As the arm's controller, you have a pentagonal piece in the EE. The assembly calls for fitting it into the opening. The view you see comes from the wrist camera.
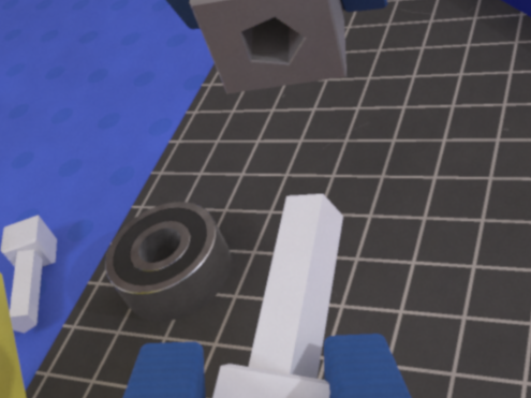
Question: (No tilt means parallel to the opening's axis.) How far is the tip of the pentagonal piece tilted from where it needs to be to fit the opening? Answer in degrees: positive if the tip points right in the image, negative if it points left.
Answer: +9°
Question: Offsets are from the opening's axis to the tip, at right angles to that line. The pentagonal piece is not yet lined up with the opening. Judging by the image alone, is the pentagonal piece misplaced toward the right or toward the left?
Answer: Toward the right
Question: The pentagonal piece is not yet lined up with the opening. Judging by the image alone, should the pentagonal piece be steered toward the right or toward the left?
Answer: Toward the left
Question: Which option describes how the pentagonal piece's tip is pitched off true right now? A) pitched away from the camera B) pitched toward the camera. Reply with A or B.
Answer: A
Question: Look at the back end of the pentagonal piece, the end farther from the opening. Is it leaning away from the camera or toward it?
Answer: Toward it
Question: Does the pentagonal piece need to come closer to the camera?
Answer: Yes.
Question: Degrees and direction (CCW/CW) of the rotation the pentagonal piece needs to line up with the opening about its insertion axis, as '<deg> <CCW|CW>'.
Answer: 13 CCW
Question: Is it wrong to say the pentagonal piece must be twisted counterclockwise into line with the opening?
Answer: No
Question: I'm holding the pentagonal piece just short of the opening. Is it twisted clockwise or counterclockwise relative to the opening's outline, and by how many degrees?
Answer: Clockwise, 13 degrees.
